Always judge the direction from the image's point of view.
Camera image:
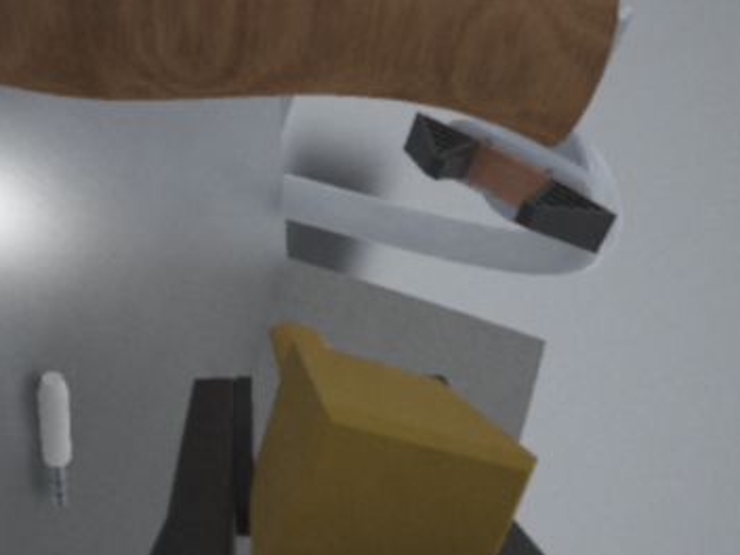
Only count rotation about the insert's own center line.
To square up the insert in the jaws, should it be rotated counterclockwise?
yes
